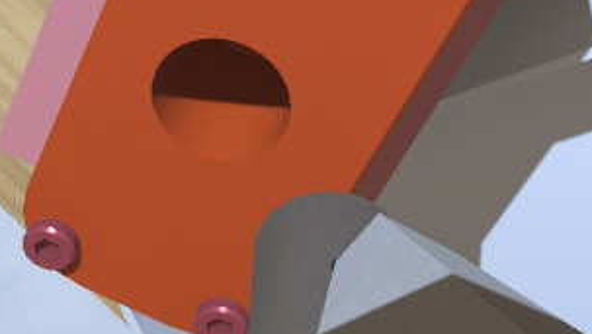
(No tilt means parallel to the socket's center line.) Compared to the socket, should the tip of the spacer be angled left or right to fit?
Right.
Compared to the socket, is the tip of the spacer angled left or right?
Left.
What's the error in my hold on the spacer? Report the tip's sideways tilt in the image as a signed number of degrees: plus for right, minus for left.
-8.4°
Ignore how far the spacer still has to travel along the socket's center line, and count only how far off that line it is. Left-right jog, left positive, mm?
15.3 mm
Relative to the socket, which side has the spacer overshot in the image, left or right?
Right
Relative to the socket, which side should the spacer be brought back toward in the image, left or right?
Left
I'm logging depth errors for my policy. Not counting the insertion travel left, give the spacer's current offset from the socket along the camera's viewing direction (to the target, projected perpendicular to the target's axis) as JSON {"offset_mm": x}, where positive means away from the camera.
{"offset_mm": 4.6}
